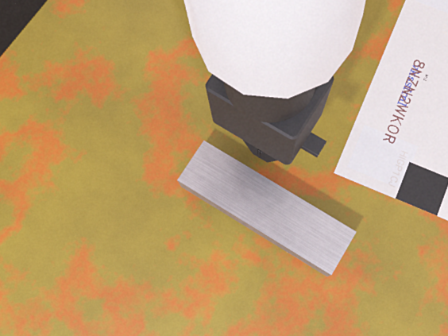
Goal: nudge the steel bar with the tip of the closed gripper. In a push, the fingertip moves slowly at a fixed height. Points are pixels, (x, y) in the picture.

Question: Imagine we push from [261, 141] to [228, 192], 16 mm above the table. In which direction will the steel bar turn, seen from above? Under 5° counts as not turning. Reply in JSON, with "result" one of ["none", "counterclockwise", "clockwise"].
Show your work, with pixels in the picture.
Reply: In the picture, it goes mostly down.
The center of mass is at [265, 208].
The push's line passes left of the center of mass.
Pushing down, left of the center of mass, turns it counterclockwise.
Answer: {"result": "counterclockwise"}
